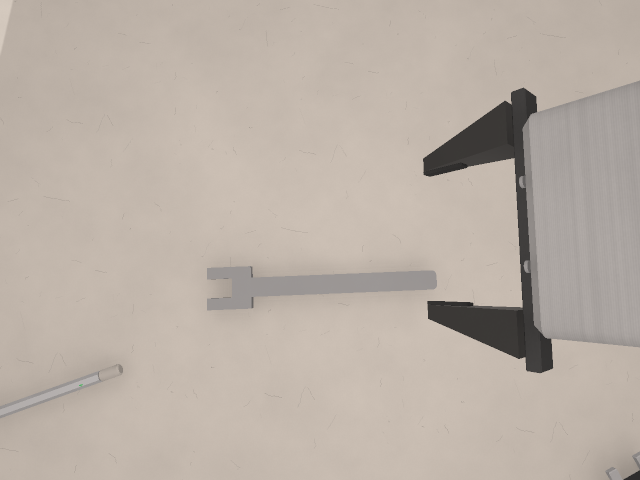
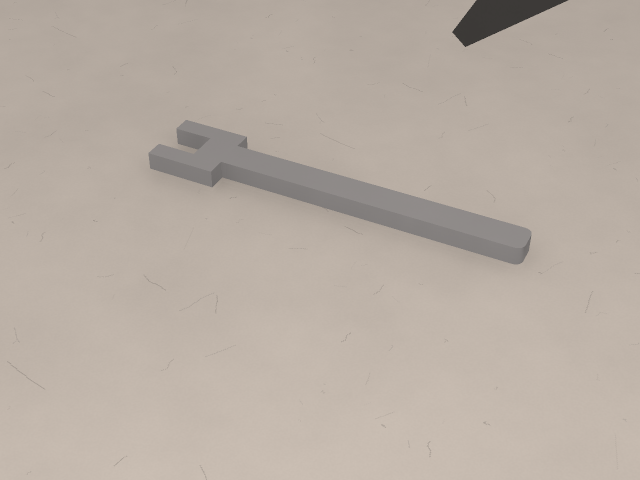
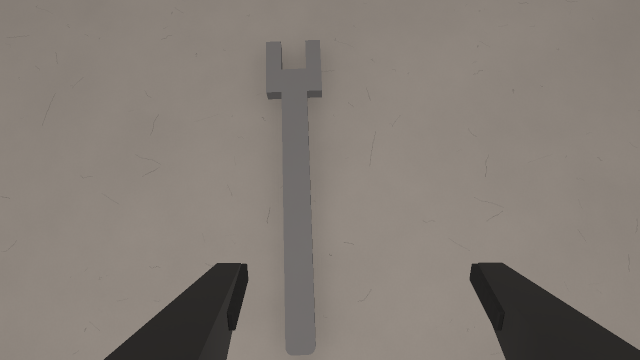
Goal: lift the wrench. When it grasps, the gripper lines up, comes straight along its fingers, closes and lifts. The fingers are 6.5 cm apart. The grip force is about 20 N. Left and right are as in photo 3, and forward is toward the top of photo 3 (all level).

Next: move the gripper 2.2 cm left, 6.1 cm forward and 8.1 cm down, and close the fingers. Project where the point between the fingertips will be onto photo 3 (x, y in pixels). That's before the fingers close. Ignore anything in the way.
(300, 164)

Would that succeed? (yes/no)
no

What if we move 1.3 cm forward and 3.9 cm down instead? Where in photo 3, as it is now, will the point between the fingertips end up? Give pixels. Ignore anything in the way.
(350, 247)

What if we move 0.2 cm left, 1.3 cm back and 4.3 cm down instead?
(346, 316)

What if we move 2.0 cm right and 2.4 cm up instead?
(449, 261)
